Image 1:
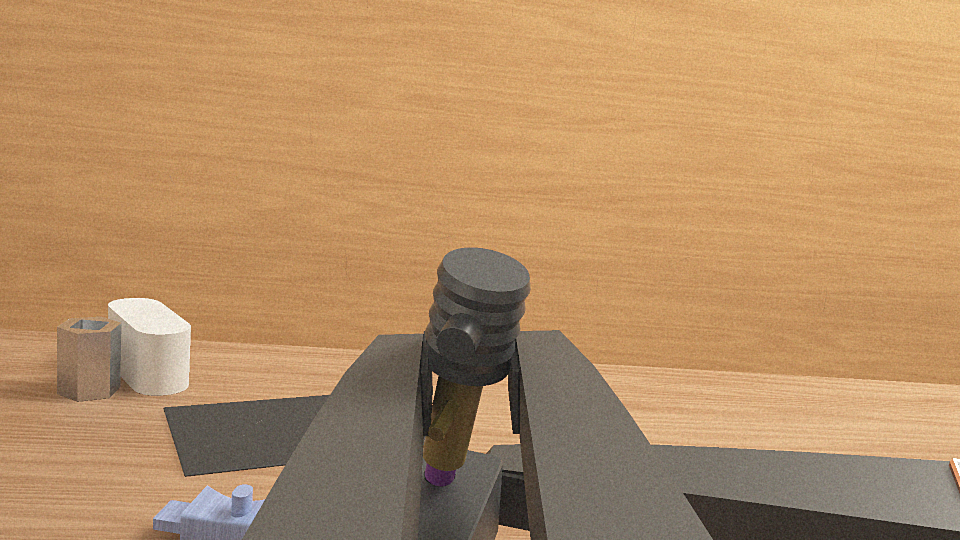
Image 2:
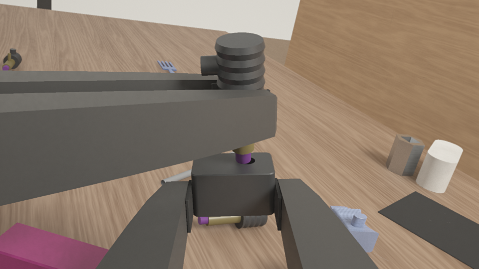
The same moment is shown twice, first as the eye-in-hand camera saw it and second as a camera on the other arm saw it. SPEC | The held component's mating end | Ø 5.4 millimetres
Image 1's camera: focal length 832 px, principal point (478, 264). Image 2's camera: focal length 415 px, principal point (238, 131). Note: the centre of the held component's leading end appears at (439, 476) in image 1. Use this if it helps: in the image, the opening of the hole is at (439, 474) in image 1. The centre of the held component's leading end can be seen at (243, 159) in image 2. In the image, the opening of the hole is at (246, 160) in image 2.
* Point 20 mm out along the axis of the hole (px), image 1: (442, 379)
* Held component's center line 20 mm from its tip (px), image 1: (459, 386)
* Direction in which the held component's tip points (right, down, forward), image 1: [-0.19, 0.87, 0.45]
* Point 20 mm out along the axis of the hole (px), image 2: (246, 106)
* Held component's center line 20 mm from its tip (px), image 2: (241, 108)
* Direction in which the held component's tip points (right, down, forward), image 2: [0.03, 0.85, 0.52]
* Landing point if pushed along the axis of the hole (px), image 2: (243, 161)
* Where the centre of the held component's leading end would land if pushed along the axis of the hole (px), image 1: (439, 478)

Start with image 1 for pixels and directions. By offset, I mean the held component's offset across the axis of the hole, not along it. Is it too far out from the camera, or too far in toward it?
Too far in toward the camera, 1.2 mm.

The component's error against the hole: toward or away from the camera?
Toward

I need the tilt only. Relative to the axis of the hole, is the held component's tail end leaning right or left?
Right

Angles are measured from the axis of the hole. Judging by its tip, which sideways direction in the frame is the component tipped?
Left

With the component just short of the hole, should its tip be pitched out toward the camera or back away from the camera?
Out toward the camera

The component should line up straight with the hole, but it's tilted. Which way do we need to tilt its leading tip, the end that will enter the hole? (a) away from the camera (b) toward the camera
b

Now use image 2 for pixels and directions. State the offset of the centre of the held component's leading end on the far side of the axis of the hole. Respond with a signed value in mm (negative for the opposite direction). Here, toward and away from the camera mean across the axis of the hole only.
-0.4

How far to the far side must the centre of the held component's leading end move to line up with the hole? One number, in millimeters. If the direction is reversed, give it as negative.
0.4

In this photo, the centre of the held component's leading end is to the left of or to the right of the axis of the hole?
Left

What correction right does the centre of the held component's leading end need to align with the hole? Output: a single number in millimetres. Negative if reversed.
1.2
